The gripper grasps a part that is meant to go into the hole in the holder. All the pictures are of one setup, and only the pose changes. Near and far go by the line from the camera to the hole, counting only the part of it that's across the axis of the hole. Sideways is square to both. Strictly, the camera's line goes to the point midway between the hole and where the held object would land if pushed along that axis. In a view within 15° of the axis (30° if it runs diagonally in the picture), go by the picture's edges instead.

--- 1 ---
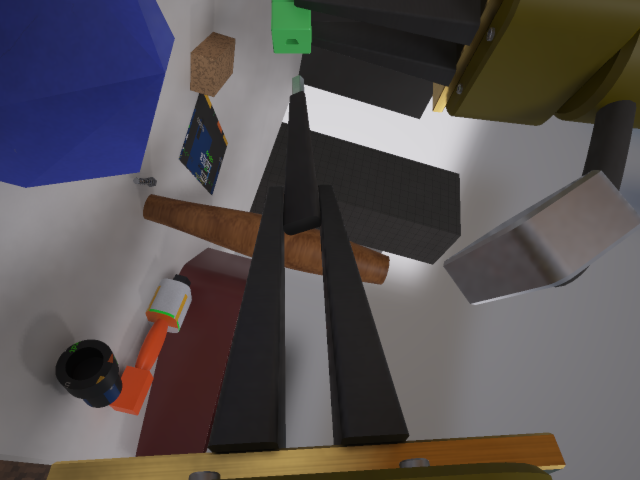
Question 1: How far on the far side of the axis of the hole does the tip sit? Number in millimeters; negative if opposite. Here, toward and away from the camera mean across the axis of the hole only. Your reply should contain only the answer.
-0.3

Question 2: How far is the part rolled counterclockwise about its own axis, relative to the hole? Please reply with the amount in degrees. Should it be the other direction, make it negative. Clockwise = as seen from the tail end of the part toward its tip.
23

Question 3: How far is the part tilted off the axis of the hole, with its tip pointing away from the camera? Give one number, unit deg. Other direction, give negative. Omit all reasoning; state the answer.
23

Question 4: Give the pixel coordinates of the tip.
(296, 79)

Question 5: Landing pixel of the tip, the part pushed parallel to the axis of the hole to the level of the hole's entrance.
(296, 41)

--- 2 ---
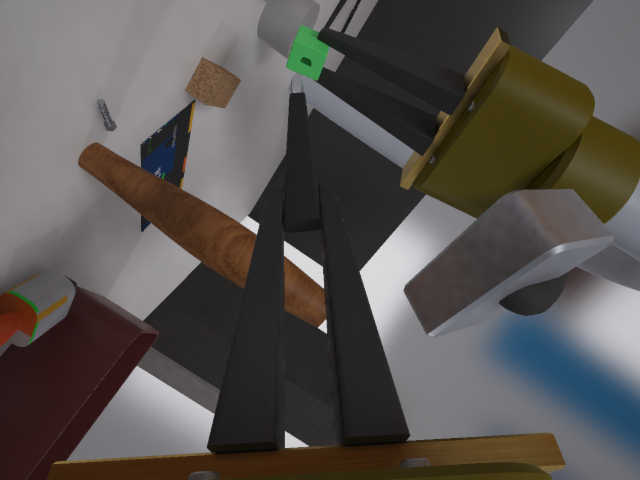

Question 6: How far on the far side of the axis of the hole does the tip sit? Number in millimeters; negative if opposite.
-4.8

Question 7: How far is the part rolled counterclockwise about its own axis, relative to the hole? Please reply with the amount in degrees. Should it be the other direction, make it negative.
24

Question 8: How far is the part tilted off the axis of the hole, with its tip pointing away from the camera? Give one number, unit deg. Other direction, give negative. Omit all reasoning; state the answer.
0

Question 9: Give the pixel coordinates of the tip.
(296, 79)

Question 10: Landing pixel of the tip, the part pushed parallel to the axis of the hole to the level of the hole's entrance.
(306, 51)
